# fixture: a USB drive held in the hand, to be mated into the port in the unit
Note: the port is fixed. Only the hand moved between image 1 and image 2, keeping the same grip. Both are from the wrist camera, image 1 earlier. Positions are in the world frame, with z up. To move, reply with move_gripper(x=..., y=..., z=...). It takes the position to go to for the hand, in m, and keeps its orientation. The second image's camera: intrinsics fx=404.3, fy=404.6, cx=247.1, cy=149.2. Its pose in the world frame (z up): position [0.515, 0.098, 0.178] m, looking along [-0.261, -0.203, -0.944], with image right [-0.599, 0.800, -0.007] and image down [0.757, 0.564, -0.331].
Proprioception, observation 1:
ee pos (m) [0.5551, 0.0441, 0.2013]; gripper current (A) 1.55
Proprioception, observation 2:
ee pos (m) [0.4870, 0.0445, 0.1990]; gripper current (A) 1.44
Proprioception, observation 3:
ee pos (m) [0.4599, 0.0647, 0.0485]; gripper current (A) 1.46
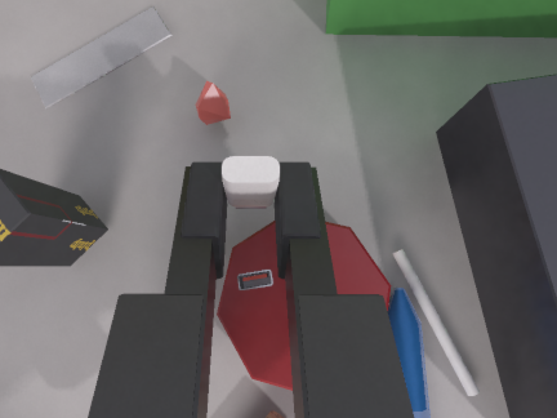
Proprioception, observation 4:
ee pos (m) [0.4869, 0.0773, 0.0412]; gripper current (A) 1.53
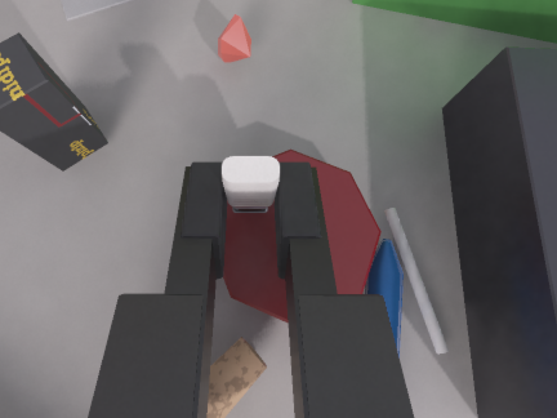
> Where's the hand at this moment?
[0.4869, 0.0773, 0.0412]
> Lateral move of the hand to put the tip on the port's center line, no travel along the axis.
move_gripper(x=0.4871, y=0.0771, z=0.0412)
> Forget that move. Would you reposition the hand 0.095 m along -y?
move_gripper(x=0.4869, y=-0.0177, z=0.0412)
